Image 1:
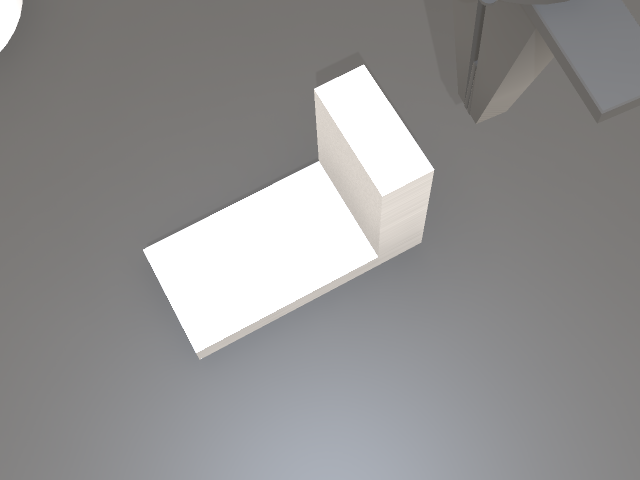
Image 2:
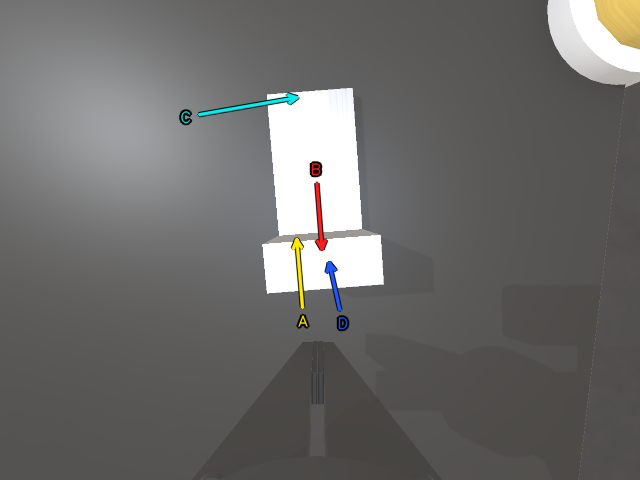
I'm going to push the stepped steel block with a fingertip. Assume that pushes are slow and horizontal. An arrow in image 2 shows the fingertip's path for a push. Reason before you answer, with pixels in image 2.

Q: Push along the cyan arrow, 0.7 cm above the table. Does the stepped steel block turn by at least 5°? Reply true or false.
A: Center of mass: (319, 218)
Path: (199, 114) to (296, 97)
Looking along the push, its line passes 7.2 cm left of the center of mass.
Pushing on the left turns it clockwise.
Answer: true
